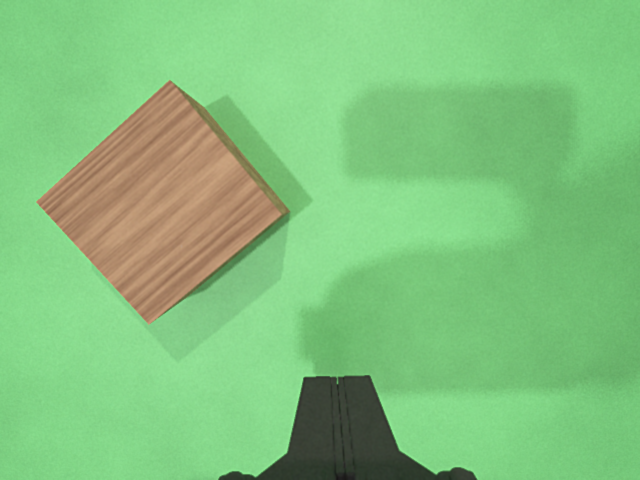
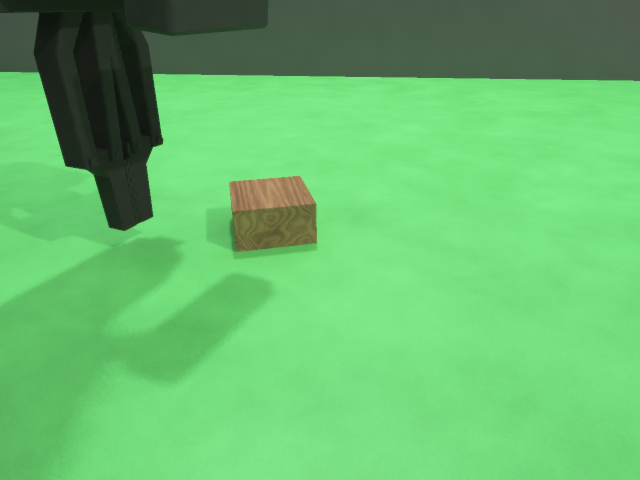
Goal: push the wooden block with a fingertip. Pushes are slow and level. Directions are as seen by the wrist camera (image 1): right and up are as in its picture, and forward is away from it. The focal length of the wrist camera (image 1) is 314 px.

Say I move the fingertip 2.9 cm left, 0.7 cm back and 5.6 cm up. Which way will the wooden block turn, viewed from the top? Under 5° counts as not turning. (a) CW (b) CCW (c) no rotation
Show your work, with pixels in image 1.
The push goes from [337, 392] to [242, 220].
In image 1, it goes mostly up.
The center of mass is at [178, 207].
The push's line passes right of the center of mass.
Pushing up, right of the center of mass, turns it counterclockwise.
Answer: b

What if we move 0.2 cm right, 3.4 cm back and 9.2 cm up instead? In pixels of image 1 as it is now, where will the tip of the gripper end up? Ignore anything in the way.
[355, 45]

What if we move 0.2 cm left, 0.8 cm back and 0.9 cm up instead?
[330, 375]

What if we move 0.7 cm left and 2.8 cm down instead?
[316, 477]
